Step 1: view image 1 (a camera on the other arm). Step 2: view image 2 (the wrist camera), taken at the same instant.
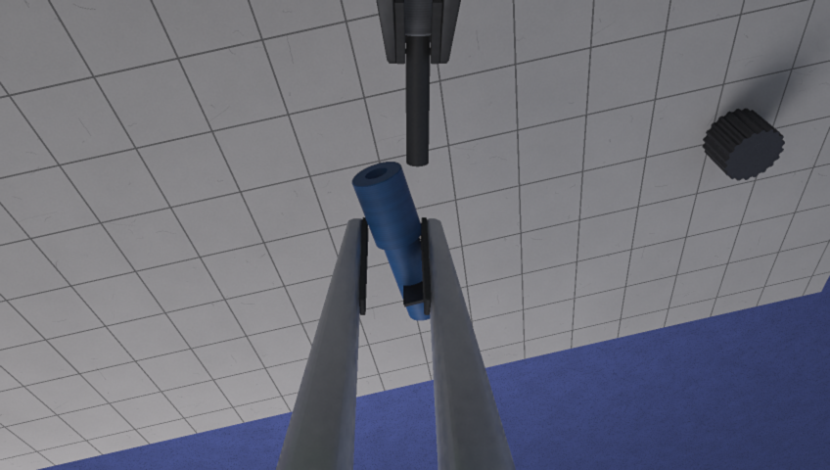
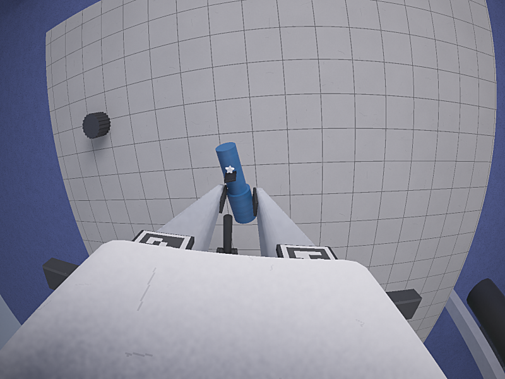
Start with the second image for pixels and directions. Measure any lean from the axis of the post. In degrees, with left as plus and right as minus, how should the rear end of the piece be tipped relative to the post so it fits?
-17°
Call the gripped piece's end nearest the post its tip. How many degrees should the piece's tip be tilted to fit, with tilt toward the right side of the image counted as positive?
-17°
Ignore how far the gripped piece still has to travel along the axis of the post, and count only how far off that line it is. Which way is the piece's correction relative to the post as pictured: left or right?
Left
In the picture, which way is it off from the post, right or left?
right
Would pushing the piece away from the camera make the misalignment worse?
No
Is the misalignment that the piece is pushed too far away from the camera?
No
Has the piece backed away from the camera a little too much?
No
